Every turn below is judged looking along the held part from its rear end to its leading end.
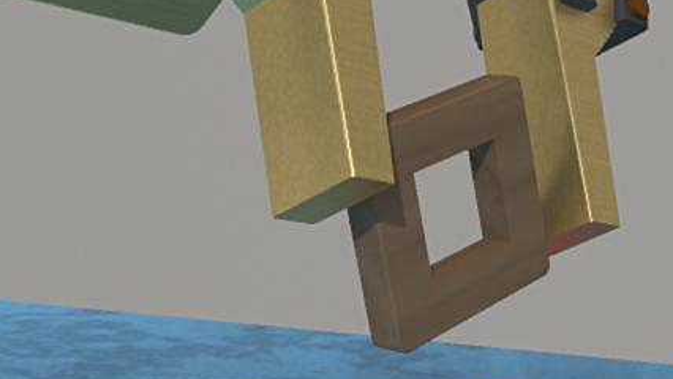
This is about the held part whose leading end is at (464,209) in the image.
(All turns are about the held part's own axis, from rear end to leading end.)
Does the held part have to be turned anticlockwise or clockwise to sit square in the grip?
Anticlockwise

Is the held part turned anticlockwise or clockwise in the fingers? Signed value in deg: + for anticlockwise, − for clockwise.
-27
